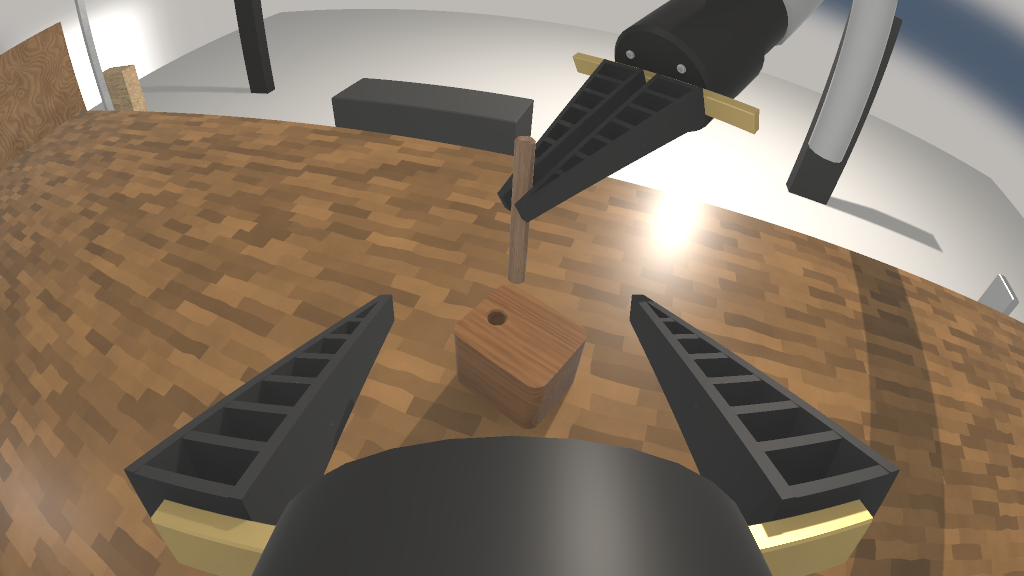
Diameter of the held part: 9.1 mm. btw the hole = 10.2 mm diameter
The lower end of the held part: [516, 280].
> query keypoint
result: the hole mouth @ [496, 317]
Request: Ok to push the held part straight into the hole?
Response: Not yet. Swing the held part's tail end 8.1 degrees nearer to the camera, pivoting on its tip. Move the held part 9.0 mm to the left and 6.5 mm nearer to the camera. Then push it straight in.
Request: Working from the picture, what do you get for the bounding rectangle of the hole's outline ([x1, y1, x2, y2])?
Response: [487, 310, 506, 324]
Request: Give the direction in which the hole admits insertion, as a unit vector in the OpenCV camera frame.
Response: [-0.06, 0.70, 0.71]
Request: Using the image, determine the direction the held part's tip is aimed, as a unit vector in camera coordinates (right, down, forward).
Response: [-0.05, 0.79, 0.61]
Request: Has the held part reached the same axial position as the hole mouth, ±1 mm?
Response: No
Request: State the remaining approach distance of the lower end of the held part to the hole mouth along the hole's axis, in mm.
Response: 22.7 mm
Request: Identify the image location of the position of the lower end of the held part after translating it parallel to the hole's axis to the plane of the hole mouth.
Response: [513, 309]
